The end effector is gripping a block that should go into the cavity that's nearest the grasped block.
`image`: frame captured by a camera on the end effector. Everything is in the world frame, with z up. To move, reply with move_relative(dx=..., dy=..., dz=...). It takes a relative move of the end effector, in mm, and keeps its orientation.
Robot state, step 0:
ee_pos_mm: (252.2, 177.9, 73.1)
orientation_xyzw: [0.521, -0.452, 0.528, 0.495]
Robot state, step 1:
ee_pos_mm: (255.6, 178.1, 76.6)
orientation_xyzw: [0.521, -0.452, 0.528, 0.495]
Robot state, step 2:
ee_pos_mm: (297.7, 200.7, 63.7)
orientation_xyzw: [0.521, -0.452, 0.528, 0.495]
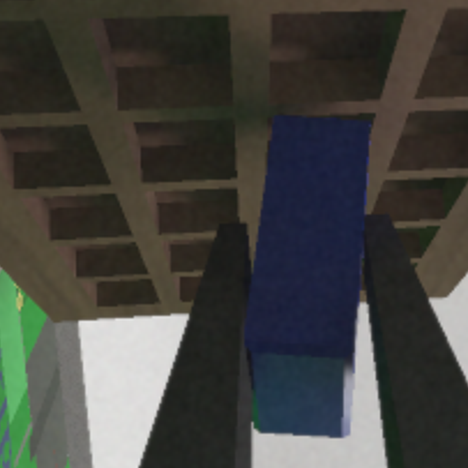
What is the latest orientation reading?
[0.521, -0.452, 0.528, 0.495]
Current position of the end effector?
(297.7, 200.7, 63.7)
